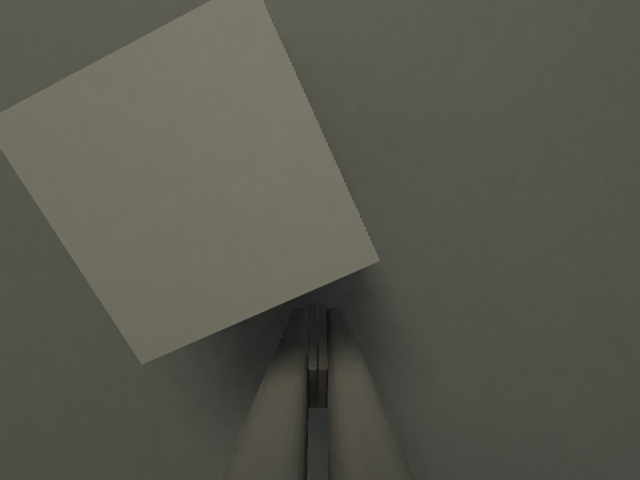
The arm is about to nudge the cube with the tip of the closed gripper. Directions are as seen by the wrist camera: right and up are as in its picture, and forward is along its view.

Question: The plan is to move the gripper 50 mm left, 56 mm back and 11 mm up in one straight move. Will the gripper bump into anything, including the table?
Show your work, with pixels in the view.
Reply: Path of the gripper's tip: (317, 326) to (8, 329)
Height above the table: 7 mm to 58 mm
After 30 mm, a finger hits the cube at (204, 306).
Answer: Yes.
